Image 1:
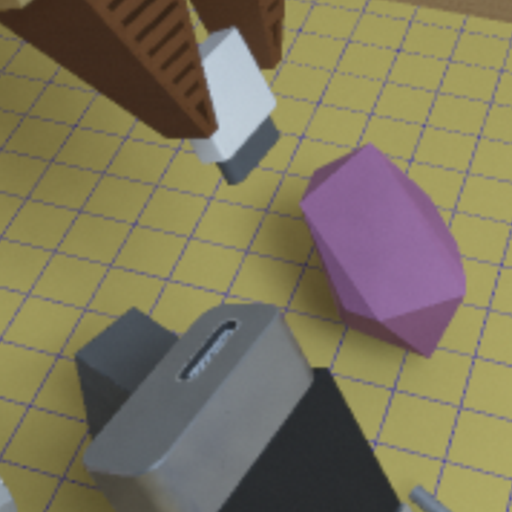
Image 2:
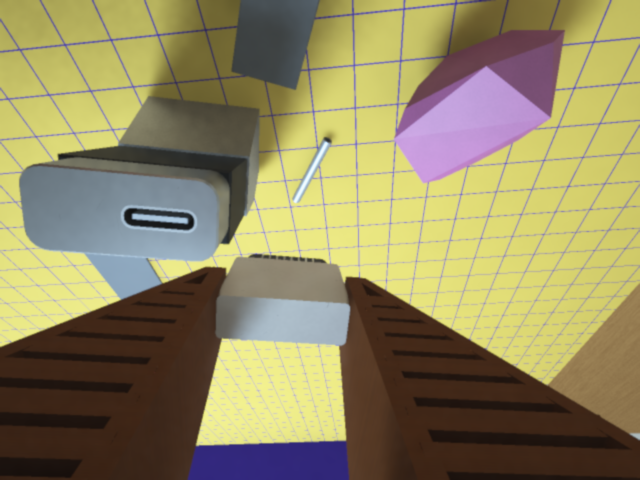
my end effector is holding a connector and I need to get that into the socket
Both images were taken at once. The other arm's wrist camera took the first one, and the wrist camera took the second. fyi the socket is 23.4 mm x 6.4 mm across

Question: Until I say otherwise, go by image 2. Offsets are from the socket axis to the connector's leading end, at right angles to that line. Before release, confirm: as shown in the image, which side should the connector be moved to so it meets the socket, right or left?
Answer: Left
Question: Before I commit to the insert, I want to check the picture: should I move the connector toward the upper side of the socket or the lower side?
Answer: Move it toward the upper side in the picture.
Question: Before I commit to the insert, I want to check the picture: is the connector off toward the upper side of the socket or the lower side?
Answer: It's off toward the lower side in the picture.
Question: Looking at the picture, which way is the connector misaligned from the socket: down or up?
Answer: Down
